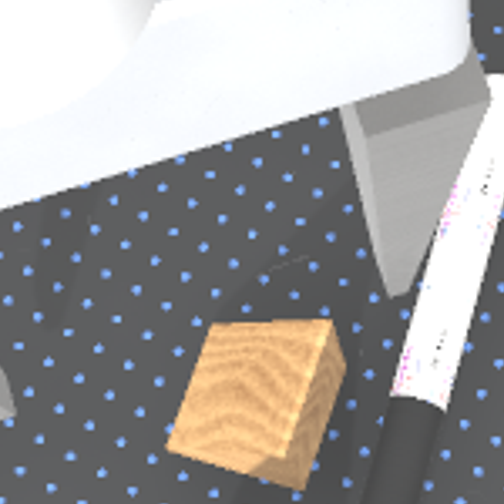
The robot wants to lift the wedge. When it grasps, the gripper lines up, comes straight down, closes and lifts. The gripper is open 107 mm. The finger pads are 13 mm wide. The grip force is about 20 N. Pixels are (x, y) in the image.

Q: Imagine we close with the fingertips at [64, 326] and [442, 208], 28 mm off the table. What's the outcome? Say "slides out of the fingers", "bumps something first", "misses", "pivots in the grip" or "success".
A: misses
